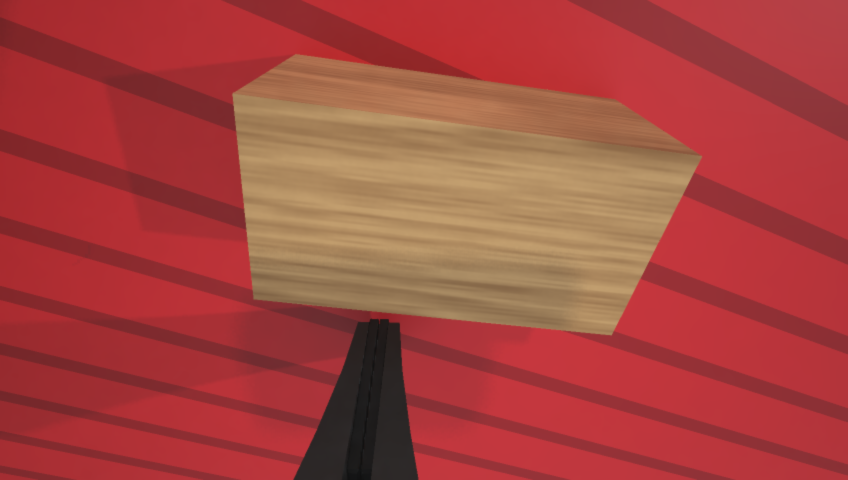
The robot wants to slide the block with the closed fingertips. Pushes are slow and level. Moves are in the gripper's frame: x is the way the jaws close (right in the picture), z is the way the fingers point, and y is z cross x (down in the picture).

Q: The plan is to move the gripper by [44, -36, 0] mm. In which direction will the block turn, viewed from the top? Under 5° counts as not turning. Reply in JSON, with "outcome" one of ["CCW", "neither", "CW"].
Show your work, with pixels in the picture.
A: The push goes from [380, 343] to [575, 227].
In the picture, it goes mostly right.
The center of mass is at [449, 190]. Projected to the push's height, it's at [447, 171].
The push's line passes below the center of mass.
Pushing right, below the center of mass, turns it counterclockwise.
Answer: {"outcome": "CCW"}
